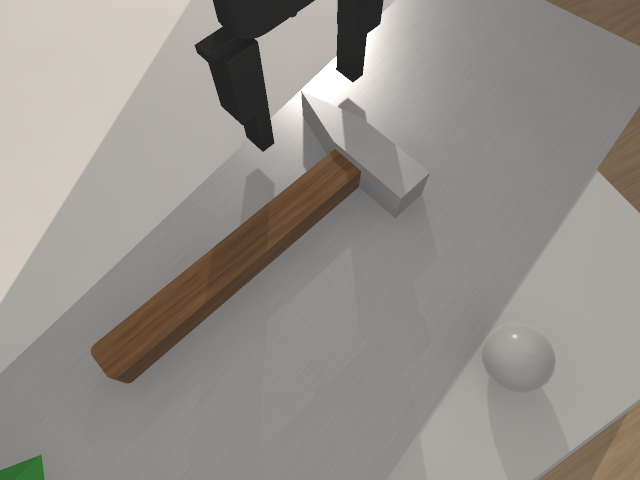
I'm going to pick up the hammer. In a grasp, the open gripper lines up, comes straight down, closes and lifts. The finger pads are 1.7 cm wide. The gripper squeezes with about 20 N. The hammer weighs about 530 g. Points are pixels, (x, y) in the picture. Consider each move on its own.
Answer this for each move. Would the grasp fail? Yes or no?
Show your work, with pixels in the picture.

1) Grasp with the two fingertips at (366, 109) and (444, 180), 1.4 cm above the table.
Way in: clear.
Between the pads: nothing. They close 0.2 cm to the side of it.
Answer: Yes

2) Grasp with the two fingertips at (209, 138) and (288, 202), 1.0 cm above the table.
Way in: a finger hits the hammer at (290, 211).
Answer: Yes
